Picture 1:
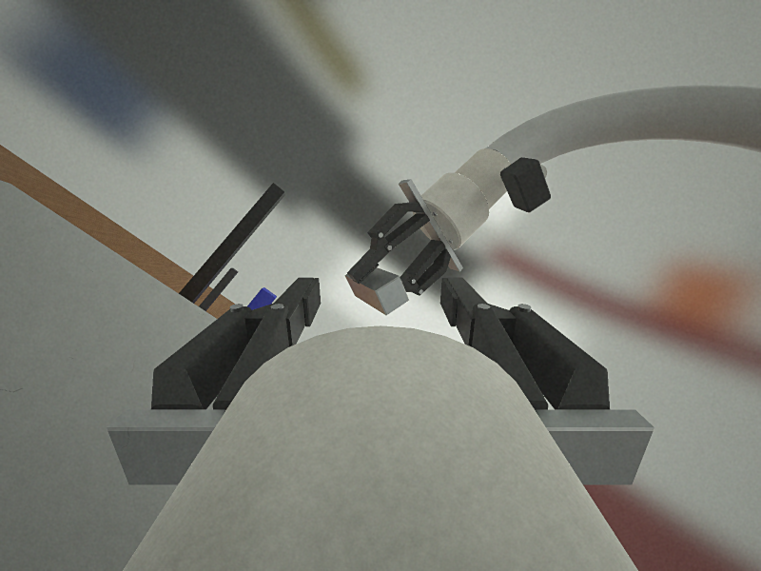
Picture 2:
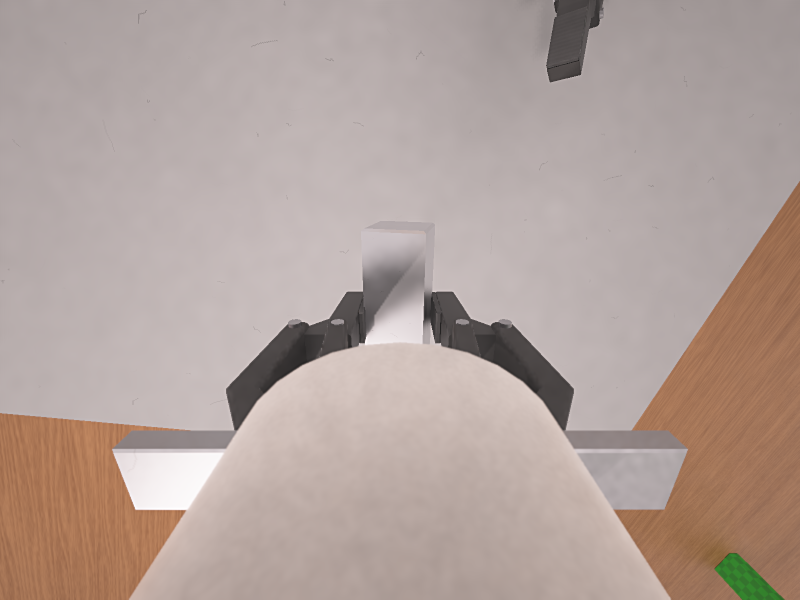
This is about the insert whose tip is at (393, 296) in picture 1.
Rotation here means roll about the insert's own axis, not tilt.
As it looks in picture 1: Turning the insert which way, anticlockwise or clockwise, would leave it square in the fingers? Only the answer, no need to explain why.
anticlockwise

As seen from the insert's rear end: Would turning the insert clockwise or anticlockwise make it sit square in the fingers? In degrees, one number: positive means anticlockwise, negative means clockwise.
-13

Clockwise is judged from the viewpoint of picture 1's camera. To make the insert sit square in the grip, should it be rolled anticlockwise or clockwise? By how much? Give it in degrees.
anticlockwise, 13°

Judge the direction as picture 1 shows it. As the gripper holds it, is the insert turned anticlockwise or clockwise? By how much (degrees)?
clockwise, 13°

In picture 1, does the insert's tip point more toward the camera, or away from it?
toward
